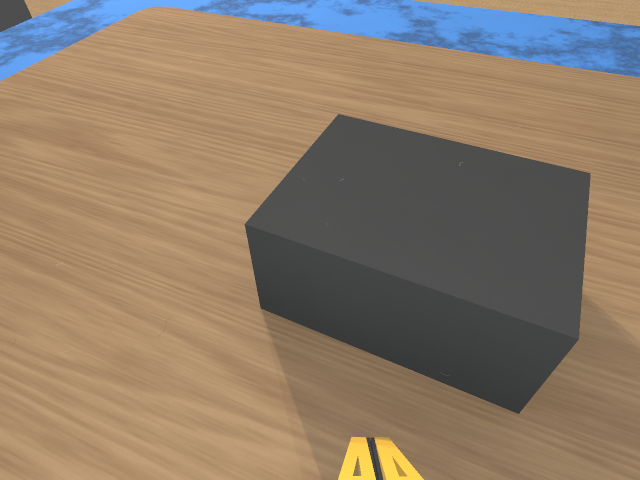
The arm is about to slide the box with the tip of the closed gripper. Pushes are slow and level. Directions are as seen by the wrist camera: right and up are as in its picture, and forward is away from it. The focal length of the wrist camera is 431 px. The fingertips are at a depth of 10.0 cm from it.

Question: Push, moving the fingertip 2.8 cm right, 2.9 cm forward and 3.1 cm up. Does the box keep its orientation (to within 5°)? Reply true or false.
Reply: false

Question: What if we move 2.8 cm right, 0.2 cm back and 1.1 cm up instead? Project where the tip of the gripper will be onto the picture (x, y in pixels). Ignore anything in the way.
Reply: (494, 413)
